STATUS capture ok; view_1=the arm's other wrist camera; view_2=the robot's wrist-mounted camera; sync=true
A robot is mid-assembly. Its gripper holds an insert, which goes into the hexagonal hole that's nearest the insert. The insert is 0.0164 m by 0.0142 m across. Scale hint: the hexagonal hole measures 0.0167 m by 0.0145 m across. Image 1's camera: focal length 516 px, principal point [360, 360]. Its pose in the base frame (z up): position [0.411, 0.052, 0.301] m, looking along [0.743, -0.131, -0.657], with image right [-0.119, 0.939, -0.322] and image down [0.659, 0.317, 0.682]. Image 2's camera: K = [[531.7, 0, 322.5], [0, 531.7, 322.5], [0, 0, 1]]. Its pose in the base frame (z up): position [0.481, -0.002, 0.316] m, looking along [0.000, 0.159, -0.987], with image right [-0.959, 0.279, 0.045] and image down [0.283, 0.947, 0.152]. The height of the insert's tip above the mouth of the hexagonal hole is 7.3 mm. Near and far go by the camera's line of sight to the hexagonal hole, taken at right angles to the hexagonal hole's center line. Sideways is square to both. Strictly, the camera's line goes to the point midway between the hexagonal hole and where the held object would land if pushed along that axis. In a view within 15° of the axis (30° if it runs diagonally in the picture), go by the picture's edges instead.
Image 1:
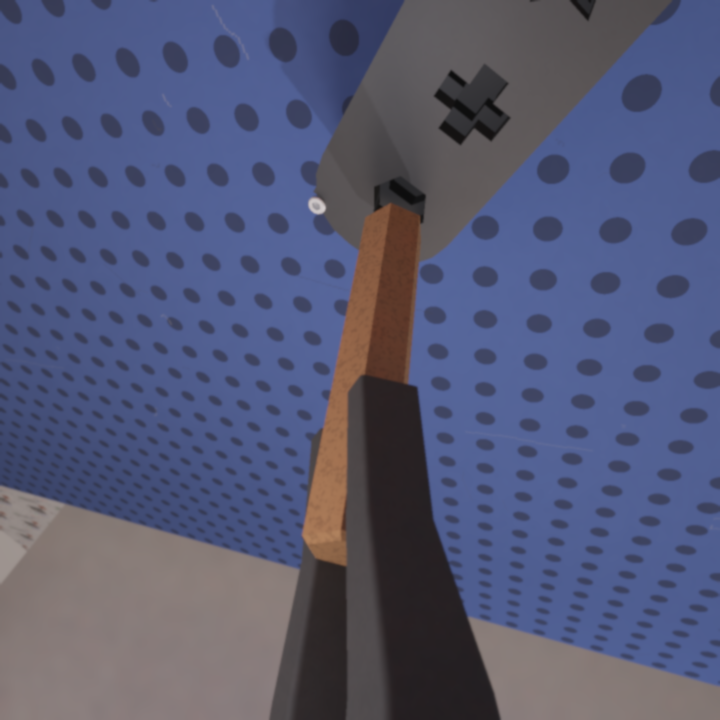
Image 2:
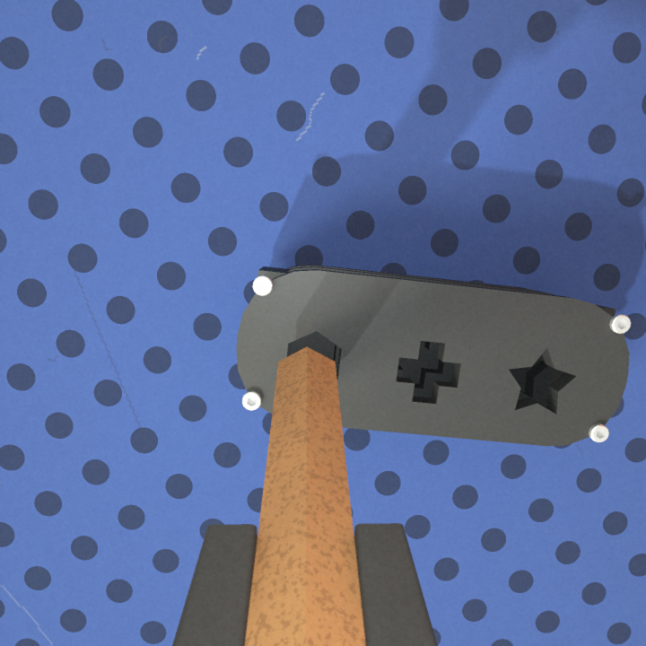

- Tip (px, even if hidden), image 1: [393, 226]
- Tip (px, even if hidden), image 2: [306, 374]
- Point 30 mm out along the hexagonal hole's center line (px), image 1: [364, 266]
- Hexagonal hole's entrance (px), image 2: [313, 361]
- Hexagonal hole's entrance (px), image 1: [399, 204]
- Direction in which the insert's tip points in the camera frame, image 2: [-0.03, -0.37, 0.93]
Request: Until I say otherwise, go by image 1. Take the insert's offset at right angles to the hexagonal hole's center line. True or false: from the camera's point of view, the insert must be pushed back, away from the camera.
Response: False
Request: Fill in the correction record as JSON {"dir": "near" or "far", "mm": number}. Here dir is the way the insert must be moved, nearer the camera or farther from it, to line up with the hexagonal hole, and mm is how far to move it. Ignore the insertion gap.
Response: {"dir": "near", "mm": 1.9}
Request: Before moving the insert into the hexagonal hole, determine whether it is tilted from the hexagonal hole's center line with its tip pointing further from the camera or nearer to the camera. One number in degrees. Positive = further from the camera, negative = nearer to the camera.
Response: -1
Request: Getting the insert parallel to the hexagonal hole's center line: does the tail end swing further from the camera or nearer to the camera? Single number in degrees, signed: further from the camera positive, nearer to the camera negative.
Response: -1
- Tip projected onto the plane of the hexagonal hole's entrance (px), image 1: [401, 213]
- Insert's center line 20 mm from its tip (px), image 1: [386, 277]
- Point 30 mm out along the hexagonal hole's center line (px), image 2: [317, 392]
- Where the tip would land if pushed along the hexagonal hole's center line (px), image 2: [306, 367]
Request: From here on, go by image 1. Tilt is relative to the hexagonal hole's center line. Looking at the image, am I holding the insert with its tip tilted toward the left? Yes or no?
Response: Yes
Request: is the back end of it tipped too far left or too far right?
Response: right
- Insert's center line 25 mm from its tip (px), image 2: [306, 427]
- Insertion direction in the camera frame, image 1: [0.32, -0.68, 0.66]
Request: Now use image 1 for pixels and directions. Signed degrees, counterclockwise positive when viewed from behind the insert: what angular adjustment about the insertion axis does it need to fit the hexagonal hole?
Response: -6
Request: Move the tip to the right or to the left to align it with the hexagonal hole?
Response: Left
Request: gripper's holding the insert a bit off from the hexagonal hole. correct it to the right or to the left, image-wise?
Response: to the left
